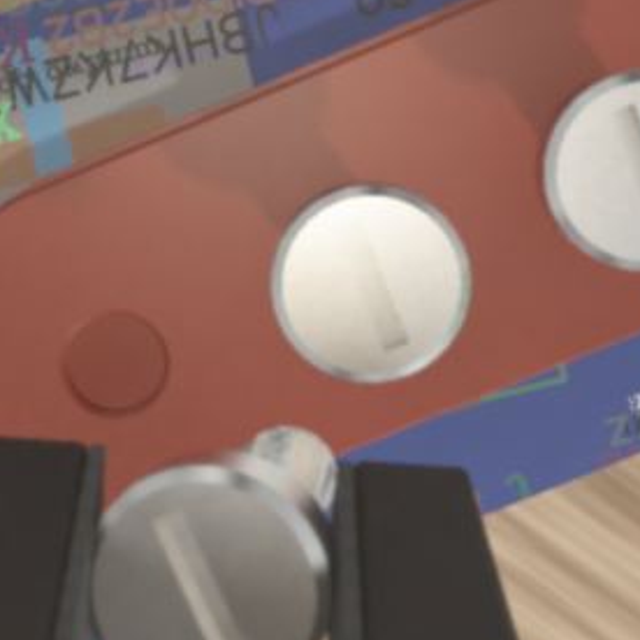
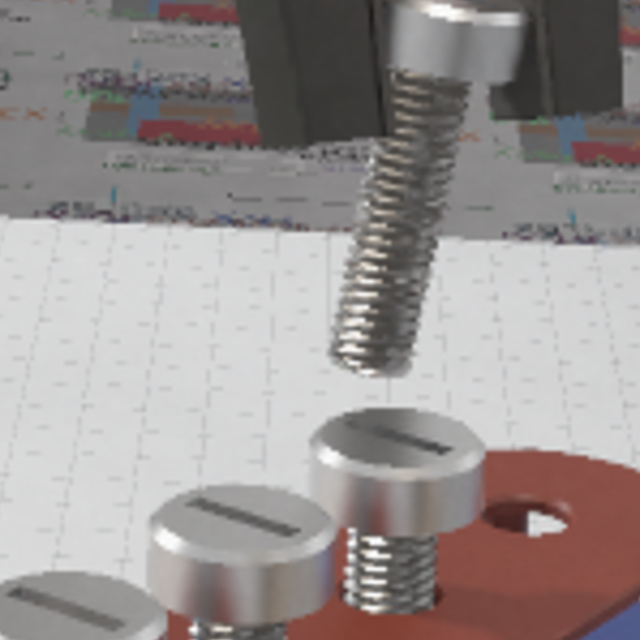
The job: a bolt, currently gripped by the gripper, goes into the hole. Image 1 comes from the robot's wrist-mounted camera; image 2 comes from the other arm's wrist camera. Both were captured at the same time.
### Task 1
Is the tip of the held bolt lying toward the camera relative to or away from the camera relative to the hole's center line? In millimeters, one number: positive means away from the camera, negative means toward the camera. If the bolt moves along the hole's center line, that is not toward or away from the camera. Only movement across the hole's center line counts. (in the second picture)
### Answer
-3.3

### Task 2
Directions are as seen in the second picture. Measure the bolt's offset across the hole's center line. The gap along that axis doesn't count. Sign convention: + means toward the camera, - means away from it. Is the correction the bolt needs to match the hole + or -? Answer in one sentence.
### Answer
The correction is -.

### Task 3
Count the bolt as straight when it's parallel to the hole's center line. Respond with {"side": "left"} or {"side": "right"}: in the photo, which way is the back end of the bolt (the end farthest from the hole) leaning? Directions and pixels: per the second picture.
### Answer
{"side": "right"}

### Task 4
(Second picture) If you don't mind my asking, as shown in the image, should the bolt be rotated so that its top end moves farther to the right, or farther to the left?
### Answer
Its top end should move 8° farther to the left.

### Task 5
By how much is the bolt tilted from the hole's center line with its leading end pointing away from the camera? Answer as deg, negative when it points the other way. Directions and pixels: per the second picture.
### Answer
-4

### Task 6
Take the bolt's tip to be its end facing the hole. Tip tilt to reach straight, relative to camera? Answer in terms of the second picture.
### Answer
4° away from the camera.

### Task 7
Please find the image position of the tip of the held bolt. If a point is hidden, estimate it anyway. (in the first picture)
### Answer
(287, 476)

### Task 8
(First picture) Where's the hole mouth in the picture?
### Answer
(114, 364)

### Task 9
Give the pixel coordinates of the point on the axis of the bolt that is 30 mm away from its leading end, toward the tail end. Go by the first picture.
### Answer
(217, 573)

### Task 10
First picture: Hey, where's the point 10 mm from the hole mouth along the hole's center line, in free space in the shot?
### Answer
(106, 386)

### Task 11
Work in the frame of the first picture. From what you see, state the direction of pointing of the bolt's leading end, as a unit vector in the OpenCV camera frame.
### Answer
[0.20, -0.09, 0.98]

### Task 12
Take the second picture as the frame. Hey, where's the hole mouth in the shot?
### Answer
(526, 513)

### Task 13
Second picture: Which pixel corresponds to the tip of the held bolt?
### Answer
(368, 364)

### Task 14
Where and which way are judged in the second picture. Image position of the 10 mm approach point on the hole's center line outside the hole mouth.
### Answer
(533, 413)

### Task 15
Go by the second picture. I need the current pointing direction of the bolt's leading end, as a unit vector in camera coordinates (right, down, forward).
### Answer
[-0.23, 0.93, 0.28]

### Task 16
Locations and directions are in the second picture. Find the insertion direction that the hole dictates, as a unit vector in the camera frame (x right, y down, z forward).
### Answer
[-0.09, 0.93, 0.37]

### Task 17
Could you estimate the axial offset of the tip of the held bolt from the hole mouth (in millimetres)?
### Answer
15.1 mm

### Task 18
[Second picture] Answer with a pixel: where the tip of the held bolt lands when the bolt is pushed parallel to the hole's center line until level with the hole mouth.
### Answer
(360, 518)

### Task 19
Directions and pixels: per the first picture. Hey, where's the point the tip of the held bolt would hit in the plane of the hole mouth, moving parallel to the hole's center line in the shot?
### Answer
(284, 435)

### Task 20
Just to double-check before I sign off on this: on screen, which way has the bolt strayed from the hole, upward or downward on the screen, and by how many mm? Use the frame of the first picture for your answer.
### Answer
Downward, 6.0 mm

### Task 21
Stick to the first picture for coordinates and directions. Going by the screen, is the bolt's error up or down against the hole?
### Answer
The error is down on the screen.
